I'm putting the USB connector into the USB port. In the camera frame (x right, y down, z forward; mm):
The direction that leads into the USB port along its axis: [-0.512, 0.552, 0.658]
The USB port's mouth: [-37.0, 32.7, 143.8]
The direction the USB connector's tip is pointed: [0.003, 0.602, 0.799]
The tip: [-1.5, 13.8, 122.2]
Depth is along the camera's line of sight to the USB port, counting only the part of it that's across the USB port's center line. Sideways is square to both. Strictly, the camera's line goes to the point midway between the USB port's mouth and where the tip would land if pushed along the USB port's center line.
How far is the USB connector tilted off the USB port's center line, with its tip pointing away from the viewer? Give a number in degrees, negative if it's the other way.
21
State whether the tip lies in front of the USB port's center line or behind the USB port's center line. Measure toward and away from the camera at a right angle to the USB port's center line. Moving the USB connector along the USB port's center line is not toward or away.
Behind
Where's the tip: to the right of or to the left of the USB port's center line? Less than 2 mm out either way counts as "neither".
Right
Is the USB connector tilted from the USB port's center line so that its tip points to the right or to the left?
Right
